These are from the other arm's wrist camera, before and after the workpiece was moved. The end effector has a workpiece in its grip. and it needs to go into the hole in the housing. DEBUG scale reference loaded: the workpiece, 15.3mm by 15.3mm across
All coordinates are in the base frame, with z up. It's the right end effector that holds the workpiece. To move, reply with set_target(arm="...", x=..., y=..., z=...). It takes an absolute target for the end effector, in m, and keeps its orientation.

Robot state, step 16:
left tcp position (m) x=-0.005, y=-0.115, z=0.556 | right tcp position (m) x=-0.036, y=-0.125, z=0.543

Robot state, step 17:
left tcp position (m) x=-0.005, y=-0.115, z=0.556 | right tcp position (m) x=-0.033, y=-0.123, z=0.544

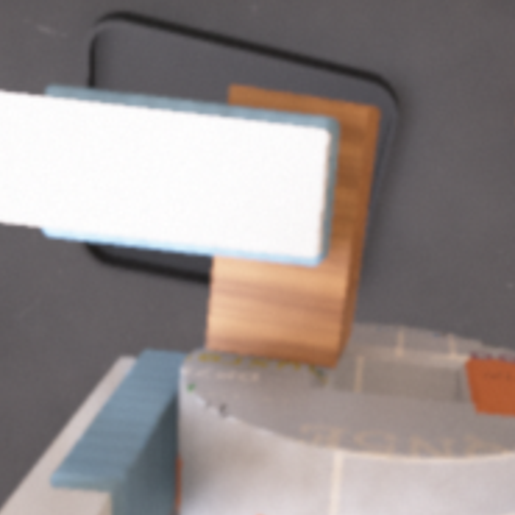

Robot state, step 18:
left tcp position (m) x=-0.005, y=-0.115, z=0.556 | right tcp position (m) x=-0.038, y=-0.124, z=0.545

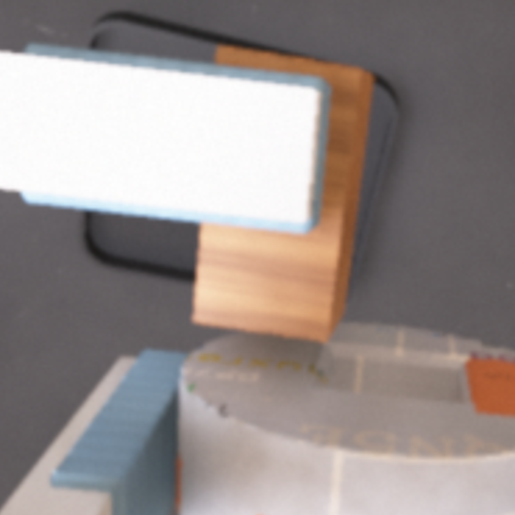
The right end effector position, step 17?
x=-0.033, y=-0.123, z=0.544
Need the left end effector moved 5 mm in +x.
set_target(arm="left", x=0.000, y=-0.115, z=0.556)
